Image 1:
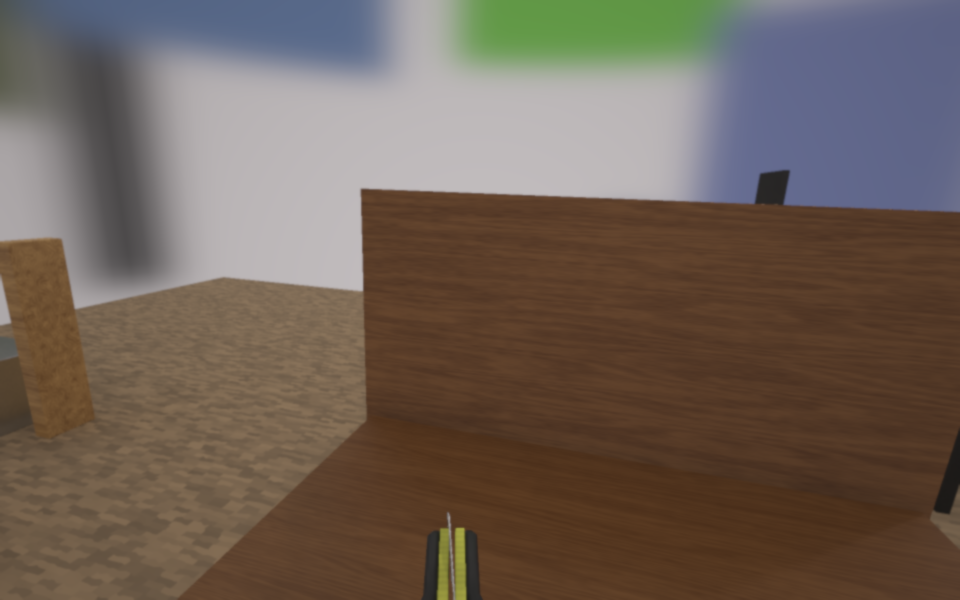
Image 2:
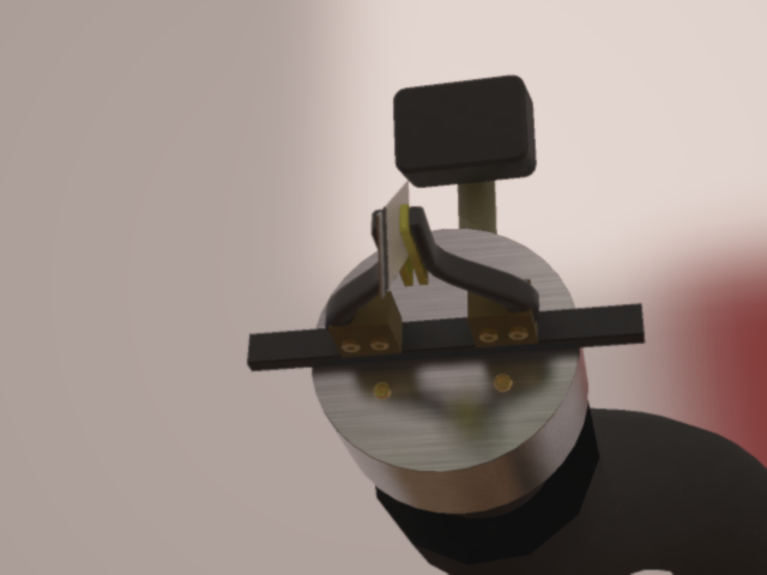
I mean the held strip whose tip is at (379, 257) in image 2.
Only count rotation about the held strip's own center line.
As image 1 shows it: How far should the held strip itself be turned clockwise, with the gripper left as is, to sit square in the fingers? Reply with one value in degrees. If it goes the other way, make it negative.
5.2
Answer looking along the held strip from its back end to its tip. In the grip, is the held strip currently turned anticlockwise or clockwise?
Anticlockwise
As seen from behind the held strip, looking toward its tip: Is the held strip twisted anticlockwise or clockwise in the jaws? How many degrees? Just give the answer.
Anticlockwise, 5.2°
